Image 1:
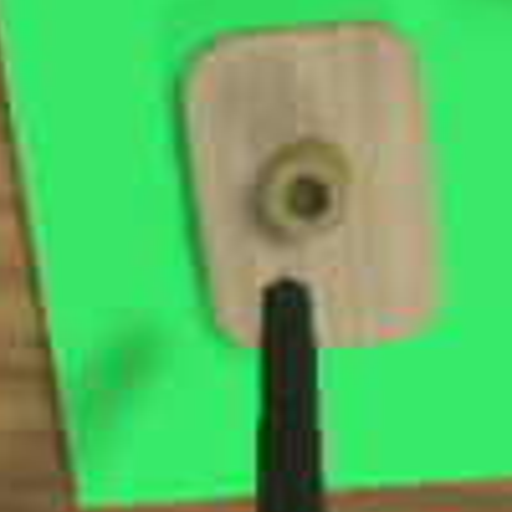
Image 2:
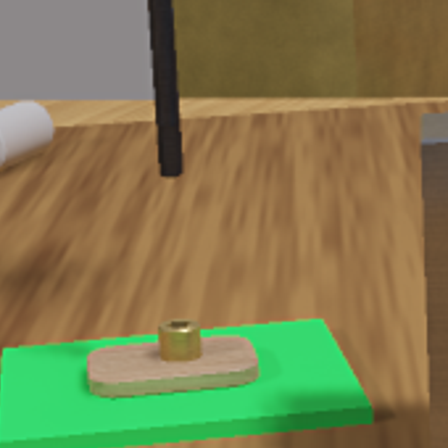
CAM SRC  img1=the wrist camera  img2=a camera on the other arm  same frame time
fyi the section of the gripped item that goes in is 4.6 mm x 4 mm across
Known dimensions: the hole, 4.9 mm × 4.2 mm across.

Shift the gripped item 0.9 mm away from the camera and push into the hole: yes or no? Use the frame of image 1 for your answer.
No. Tilt the gripped item's back end 4° left, pivoting on its tip. Roll it 7° counterclockwise, as seen from its back end. Then make that move, and guide it straight in.
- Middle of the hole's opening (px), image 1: (306, 198)
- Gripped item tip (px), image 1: (286, 299)
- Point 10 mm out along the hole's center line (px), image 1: (300, 232)
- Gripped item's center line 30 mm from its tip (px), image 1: (289, 447)
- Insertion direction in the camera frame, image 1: [0.07, -0.44, 0.89]
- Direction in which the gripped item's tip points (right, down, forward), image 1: [0.00, -0.43, 0.90]
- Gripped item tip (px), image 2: (171, 175)
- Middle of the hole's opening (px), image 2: (178, 324)
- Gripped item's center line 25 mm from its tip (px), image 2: (163, 44)
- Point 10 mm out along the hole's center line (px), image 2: (174, 274)
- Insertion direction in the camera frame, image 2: [0.08, 0.95, 0.30]
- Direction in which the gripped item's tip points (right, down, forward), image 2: [0.07, 0.93, 0.37]
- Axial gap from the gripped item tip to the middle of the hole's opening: 29.5 mm
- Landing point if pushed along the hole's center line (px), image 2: (183, 323)
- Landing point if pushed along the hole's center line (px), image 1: (305, 189)
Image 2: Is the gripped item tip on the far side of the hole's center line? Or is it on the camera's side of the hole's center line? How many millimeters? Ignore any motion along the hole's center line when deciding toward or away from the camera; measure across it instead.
0.0 mm
